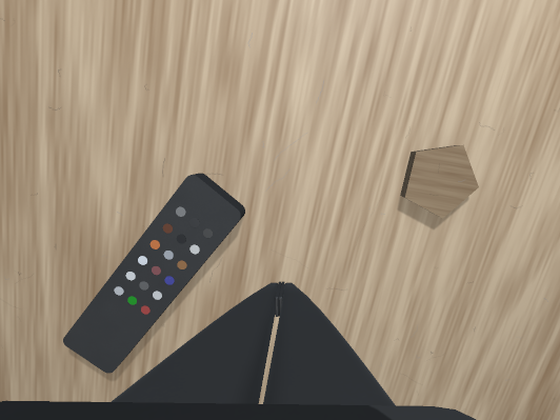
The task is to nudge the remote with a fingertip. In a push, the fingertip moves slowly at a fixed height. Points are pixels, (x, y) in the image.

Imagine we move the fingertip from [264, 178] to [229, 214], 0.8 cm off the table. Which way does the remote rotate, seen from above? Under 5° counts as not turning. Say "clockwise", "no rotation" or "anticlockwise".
no rotation
